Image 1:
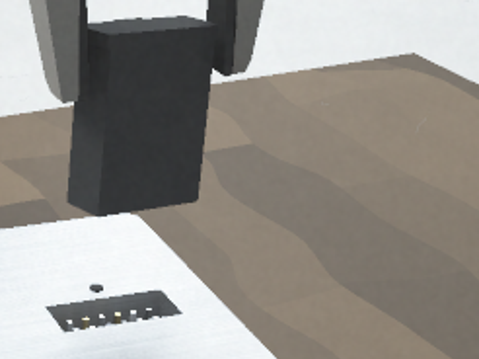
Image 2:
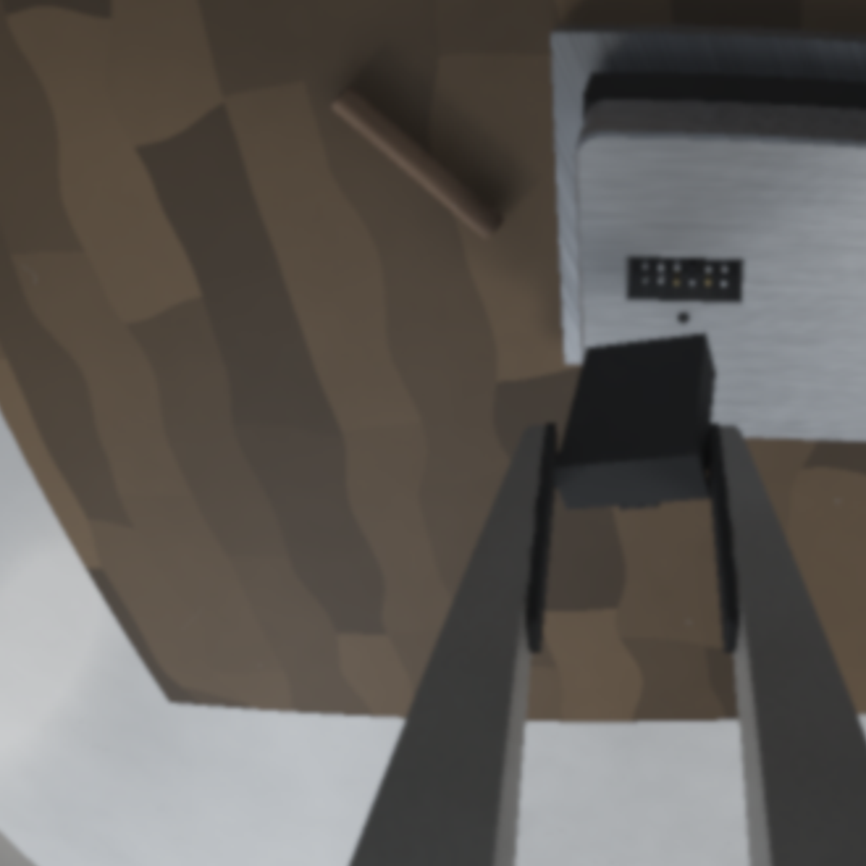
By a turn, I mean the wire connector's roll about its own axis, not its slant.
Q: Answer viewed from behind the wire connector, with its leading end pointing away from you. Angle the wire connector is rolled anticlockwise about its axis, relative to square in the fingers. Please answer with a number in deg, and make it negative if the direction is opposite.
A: 14

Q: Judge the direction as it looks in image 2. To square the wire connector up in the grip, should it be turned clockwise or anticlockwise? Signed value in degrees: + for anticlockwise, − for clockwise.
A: -14

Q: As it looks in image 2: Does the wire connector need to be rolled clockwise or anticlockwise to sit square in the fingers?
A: Clockwise

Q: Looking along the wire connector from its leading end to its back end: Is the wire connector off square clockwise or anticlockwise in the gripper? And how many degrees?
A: Clockwise, 14°
